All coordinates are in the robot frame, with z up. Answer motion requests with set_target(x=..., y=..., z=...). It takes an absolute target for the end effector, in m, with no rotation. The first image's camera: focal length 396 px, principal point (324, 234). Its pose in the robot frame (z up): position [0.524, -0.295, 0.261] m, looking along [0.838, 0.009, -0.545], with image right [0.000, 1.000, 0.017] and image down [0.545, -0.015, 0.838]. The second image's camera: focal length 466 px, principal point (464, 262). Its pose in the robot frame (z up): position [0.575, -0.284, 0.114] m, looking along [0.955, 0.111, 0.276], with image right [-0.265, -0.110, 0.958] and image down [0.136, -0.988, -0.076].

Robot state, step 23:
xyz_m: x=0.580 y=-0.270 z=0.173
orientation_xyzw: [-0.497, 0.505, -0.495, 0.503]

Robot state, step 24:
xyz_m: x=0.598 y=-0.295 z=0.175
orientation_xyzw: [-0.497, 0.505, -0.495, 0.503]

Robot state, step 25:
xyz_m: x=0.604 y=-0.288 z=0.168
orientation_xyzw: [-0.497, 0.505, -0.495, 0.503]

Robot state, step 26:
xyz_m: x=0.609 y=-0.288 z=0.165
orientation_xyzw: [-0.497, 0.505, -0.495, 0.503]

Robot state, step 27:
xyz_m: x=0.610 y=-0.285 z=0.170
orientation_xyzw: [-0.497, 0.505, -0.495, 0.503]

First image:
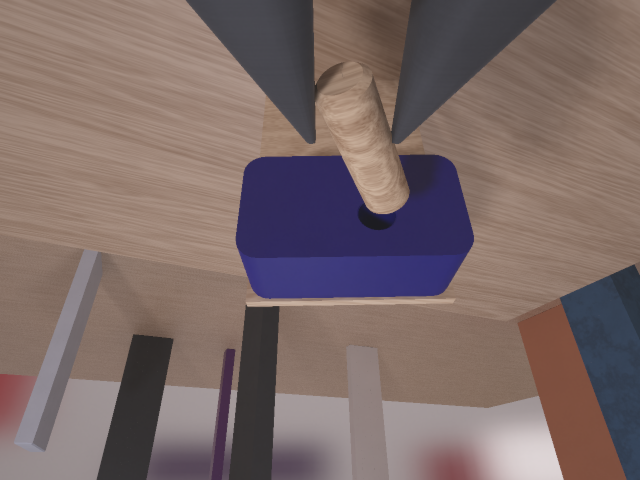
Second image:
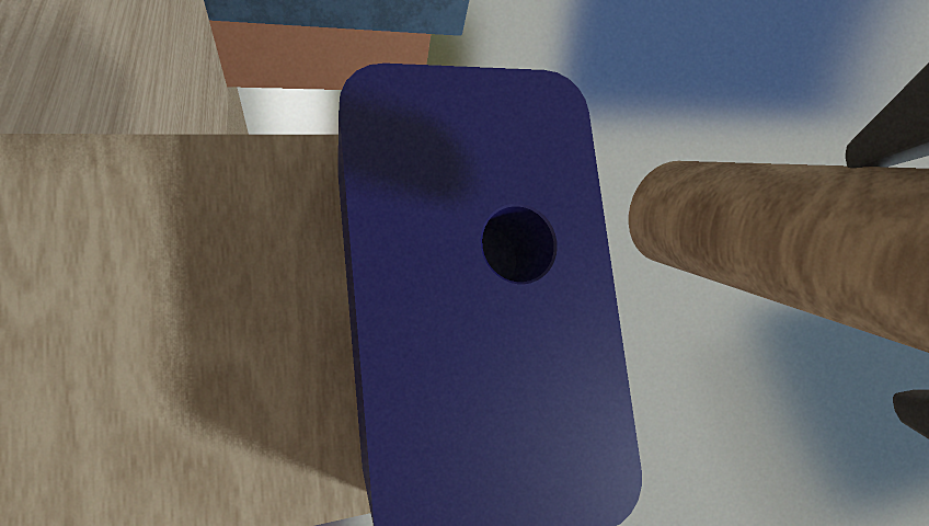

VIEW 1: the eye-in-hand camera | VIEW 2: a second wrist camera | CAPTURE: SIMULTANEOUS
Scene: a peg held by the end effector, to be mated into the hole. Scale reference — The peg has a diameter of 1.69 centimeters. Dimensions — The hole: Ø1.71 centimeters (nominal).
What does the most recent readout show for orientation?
[-0.497, 0.505, -0.495, 0.503]

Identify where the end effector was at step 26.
x=0.609 y=-0.288 z=0.165
